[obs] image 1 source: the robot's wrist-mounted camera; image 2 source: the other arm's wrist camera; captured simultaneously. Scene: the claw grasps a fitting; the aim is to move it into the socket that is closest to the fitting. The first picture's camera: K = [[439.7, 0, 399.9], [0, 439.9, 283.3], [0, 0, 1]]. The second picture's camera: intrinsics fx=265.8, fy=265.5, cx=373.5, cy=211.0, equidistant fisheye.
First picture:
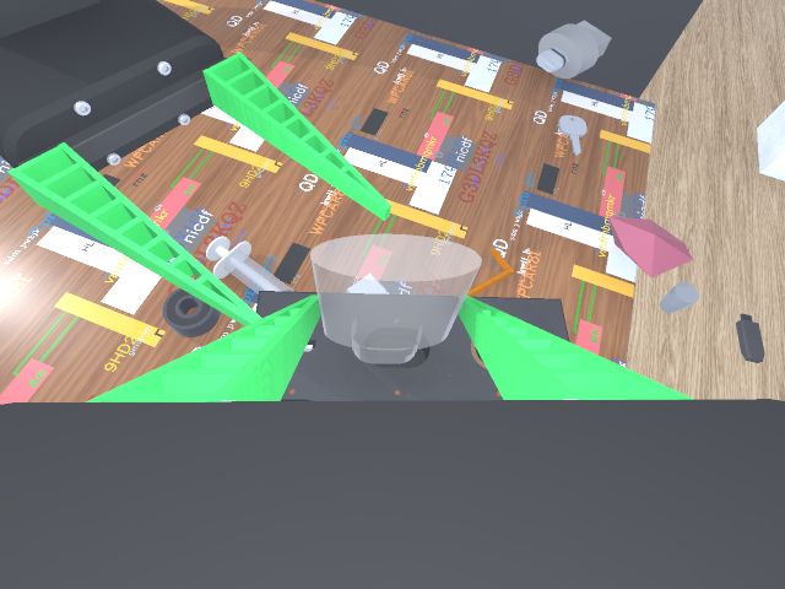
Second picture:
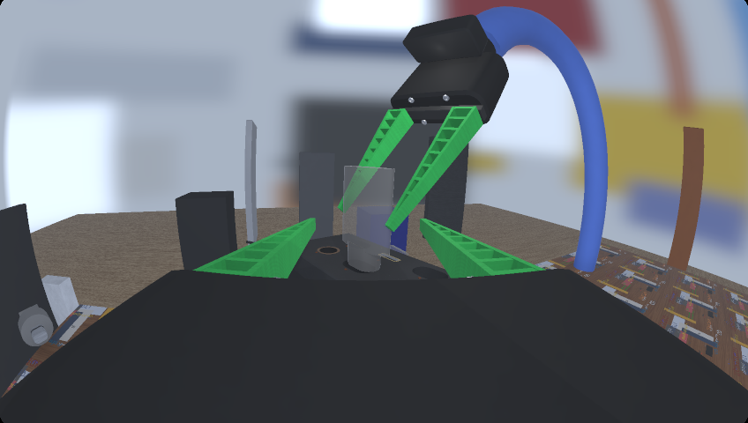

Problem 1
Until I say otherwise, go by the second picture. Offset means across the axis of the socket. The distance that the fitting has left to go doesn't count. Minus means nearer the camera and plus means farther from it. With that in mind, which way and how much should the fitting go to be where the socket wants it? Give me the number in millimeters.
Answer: +4 mm

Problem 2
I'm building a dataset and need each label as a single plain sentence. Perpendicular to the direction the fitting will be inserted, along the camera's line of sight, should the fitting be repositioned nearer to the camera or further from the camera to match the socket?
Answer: It should be repositioned further from the camera.

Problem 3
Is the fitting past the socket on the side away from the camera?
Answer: No

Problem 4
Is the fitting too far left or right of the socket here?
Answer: right

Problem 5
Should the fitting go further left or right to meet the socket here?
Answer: left

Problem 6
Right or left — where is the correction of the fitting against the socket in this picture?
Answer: Left
